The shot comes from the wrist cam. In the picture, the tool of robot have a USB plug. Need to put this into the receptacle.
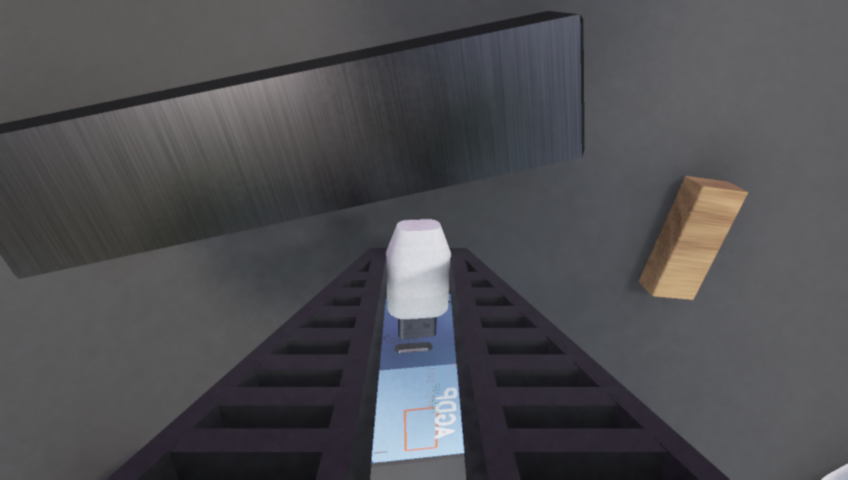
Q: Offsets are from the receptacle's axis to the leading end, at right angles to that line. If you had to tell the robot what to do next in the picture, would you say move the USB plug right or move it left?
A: I'd say move it left.
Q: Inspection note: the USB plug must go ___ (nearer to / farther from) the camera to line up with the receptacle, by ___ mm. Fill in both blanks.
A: Farther from, 4.0 mm
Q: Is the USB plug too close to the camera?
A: Yes.
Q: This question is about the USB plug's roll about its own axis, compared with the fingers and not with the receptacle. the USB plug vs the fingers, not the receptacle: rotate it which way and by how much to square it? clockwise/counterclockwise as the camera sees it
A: clockwise, 7°
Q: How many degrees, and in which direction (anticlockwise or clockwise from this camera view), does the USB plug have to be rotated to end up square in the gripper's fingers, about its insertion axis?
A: 7°, clockwise
